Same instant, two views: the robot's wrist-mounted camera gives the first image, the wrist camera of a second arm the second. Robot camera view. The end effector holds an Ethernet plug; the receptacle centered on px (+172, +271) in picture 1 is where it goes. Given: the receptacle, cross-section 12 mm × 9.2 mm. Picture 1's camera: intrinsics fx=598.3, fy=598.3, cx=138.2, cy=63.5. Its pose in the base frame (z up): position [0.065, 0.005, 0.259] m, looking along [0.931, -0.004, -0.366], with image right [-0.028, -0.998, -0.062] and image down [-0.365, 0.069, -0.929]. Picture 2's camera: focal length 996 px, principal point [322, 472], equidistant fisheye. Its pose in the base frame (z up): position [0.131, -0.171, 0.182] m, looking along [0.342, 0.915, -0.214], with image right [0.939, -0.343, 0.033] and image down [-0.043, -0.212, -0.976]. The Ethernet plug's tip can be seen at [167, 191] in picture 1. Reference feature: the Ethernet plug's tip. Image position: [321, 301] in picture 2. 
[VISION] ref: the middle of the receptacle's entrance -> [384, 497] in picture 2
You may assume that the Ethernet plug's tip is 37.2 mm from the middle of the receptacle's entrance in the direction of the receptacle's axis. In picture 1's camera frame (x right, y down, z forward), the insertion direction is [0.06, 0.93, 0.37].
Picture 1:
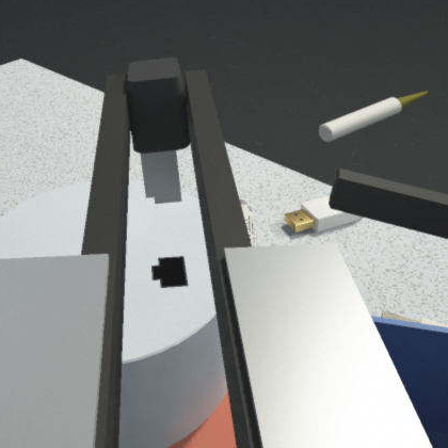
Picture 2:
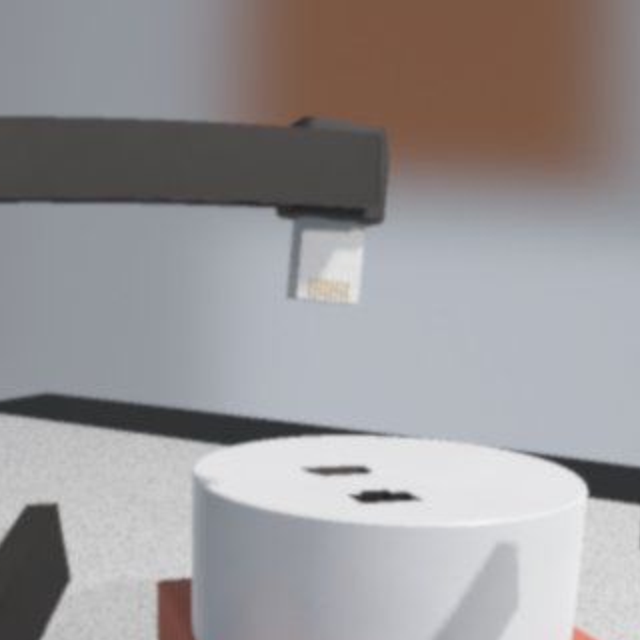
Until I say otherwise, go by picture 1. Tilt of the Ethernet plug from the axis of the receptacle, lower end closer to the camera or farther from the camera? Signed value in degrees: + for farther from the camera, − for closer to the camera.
-4.5
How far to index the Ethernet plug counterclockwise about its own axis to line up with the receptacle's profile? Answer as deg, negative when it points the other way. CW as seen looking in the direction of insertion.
2.0
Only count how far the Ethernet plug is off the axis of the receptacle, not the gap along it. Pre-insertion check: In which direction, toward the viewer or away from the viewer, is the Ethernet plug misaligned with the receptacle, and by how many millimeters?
Toward the viewer, 14.0 mm
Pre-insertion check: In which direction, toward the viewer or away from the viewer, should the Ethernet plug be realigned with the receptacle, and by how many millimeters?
Away from the viewer, 14.0 mm
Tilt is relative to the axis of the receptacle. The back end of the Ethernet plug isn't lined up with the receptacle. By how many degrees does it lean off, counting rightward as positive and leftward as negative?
-3.3°
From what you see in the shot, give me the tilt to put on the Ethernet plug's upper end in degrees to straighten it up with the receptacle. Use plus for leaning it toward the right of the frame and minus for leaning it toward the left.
3.3°
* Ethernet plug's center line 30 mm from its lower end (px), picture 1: [154, 79]
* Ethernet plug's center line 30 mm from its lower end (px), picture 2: [336, 141]
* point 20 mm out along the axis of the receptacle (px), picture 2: [389, 394]
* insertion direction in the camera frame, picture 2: [-0.03, 0.98, 0.21]
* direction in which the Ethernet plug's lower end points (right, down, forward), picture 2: [-0.09, 0.99, 0.14]
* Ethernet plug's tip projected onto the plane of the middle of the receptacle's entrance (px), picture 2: [315, 500]
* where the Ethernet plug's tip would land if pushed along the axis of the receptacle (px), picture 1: [173, 306]
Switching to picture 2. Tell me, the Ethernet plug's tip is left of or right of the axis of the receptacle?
left
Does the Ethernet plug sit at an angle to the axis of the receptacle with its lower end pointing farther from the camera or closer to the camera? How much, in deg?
closer, 4.6 deg
